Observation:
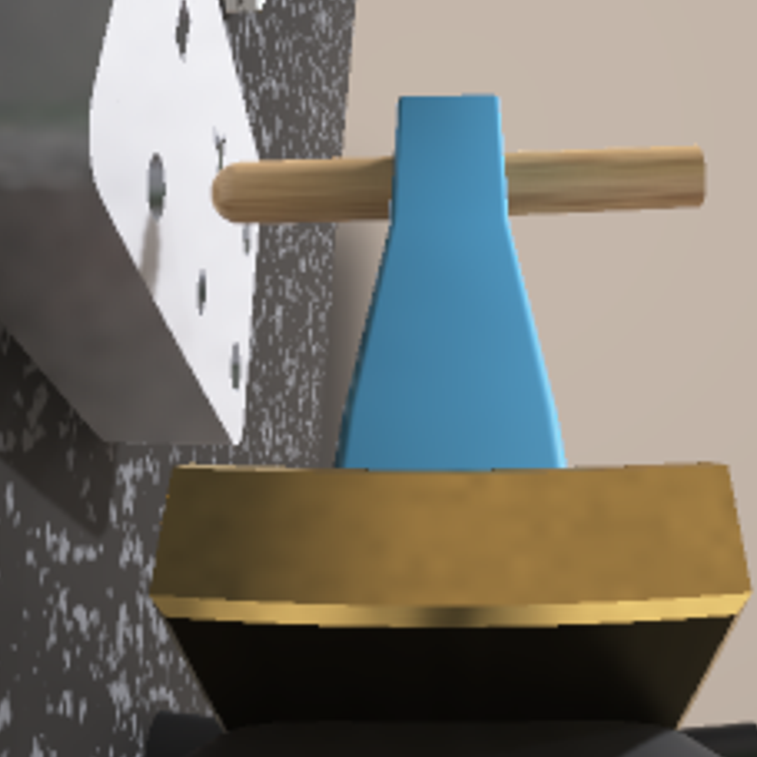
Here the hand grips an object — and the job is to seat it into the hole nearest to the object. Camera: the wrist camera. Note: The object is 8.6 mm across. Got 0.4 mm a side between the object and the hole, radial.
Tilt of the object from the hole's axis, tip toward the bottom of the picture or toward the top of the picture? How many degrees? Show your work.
Tip at (211, 194)
50 mm back along its center line: (577, 181)
If it were straight, that would be at (578, 188)
The difference has a component of 7.2 px toward the top of the picture
At about 7.36 px/mm, that's 7.2 / 7.36 = 1.0 mm
Its back end leans asin(1.0 / 50) = 1° that way, so its tip points toward the bottom of the picture
Final answer: 1 degree down
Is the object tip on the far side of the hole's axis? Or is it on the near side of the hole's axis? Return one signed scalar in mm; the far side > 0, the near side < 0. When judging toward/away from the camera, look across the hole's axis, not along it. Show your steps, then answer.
Tip at (211, 194), hole at (156, 187)
Gap along the axis ≈ 7.6 mm
Pushed straight in, it lands at (158, 194)
Its miss has a component of 1.4 px to the far side
Scale that way ≈ 1.88 px/mm
Offset = 1.4 / 1.88 = 0.7 mm
Final answer: 0.7
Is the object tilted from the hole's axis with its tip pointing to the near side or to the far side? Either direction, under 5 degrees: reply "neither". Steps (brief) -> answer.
If it were straight, the object would be seen about 78° from end-on
It's seen about 79° from end-on
Its back end leans 79 - 78 = 1° to the far side, so its tip points to the near side
Final answer: neither
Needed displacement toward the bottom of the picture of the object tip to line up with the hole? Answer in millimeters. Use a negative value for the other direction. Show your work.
Tip at (211, 194), hole at (156, 187)
Gap along the axis ≈ 7.6 mm
Pushed straight in, it lands at (158, 194)
Its miss has a component of 7.3 px toward the bottom of the picture
Scale that way ≈ 7.28 px/mm
Offset = 7.3 / 7.28 = 1.0 mm
Final answer: -1.0
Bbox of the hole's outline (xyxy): [147, 152, 165, 221]
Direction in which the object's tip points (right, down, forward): [-1.00, 0.04, -0.02]
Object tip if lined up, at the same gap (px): (210, 186)
